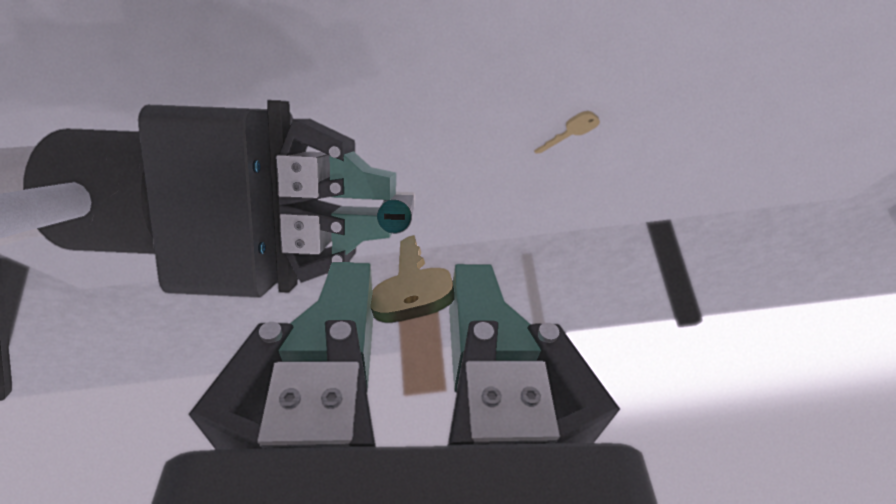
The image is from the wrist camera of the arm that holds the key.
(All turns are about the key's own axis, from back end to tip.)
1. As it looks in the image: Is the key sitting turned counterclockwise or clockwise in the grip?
counterclockwise
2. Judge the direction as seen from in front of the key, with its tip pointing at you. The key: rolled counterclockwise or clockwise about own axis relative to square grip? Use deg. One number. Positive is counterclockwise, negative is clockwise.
-15
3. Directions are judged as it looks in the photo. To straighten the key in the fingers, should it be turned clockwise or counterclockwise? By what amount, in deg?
clockwise, 15°
